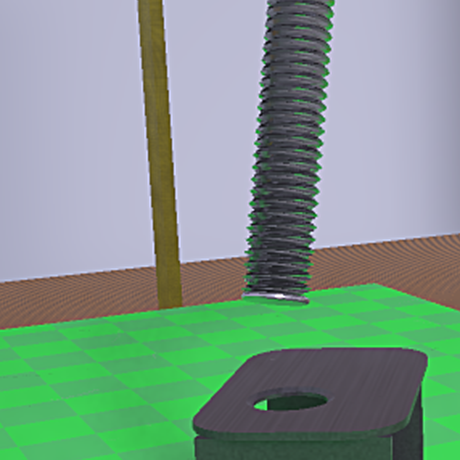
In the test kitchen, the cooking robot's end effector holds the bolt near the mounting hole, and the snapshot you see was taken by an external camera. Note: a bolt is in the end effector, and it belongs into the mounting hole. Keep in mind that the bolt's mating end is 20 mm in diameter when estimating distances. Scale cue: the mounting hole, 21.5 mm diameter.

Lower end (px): [275, 302]
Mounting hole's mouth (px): [290, 398]
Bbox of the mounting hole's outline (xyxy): [253, 388, 327, 408]
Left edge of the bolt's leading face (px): [243, 299]
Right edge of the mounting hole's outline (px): [327, 395]
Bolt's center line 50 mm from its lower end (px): [290, 129]
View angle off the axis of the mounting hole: 74°
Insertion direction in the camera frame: [0.02, 0.98, 0.18]
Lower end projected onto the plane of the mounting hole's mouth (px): [280, 402]
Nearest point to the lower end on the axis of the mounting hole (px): [285, 299]
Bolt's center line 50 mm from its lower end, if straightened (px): [266, 124]

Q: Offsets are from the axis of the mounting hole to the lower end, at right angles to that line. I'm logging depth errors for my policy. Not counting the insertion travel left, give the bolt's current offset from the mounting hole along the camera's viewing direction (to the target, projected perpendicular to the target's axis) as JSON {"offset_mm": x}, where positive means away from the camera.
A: {"offset_mm": -4.0}

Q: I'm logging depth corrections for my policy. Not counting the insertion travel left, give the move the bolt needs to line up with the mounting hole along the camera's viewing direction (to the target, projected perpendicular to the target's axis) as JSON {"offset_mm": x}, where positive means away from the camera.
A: {"offset_mm": 4.0}

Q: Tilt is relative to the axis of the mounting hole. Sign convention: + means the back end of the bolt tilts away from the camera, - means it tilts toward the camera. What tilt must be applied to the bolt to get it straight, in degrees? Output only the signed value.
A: -16

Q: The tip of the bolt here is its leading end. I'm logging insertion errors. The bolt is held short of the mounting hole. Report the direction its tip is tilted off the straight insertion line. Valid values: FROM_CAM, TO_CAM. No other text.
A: TO_CAM

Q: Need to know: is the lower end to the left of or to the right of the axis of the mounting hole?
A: Left

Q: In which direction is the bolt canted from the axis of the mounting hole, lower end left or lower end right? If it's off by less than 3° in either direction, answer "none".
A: Left

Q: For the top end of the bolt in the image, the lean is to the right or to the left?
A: right
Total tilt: 18°
